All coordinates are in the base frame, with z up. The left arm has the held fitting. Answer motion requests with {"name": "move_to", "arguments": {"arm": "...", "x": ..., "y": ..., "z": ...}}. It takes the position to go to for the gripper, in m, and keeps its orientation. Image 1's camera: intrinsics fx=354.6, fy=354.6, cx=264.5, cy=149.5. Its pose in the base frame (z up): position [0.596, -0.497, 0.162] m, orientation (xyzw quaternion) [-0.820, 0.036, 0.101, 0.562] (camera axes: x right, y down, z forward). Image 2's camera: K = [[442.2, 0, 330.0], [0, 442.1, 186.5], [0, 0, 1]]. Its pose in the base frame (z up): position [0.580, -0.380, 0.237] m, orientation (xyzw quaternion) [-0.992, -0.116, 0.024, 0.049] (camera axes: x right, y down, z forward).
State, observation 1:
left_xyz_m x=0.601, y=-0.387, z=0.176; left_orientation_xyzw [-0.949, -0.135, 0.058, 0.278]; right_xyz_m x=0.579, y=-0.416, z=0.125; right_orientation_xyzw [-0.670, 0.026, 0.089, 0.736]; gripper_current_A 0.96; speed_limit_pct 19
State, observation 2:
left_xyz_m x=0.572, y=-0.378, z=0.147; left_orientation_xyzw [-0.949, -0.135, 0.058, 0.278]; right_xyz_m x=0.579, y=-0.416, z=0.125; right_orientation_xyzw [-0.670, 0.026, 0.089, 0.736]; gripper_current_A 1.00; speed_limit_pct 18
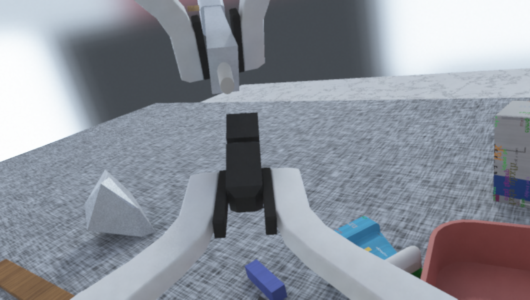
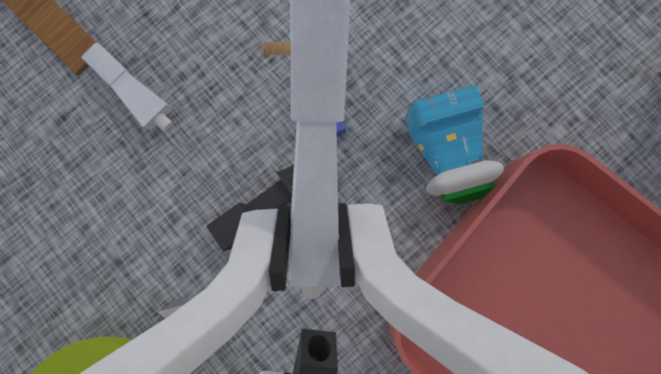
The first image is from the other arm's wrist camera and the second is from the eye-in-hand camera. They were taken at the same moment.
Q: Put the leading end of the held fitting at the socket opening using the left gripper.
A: {"name": "move_to", "arguments": {"arm": "left", "x": 0.576, "y": -0.391, "z": 0.138}}
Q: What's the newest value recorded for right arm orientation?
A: [-0.670, 0.026, 0.089, 0.736]
